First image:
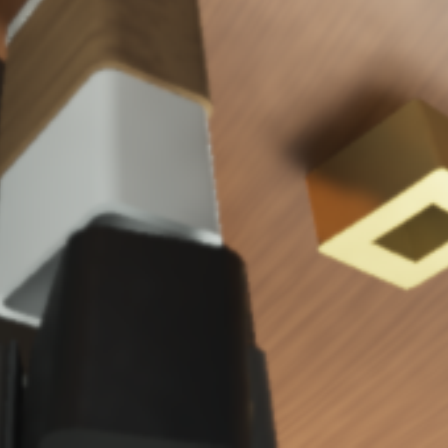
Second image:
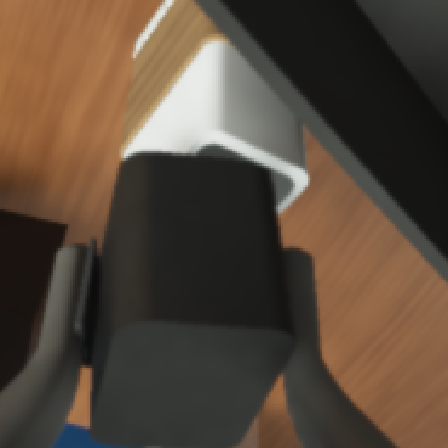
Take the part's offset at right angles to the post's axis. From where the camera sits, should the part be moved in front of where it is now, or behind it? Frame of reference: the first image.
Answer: in front
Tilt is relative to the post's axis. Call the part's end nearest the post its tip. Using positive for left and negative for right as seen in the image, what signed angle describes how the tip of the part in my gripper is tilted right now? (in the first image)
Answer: -4°
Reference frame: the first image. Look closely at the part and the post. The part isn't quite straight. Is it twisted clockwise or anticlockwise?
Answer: anticlockwise
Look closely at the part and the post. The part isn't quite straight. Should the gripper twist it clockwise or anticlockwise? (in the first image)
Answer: clockwise
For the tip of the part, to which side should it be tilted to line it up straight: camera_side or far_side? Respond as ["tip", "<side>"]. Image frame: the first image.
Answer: ["tip", "camera_side"]
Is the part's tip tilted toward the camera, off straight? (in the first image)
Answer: No.
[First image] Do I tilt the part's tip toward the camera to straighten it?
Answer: Yes.
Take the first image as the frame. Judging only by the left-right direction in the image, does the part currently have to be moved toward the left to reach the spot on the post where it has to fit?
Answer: Yes
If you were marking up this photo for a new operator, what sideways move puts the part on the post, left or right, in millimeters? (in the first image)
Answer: Left, 4 mm
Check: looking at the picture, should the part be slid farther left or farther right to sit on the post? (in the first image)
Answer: Farther left
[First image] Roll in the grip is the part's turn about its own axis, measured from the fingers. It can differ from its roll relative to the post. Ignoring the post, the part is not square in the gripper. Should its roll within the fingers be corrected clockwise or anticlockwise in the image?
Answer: Anticlockwise
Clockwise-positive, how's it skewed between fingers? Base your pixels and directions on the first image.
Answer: +13°
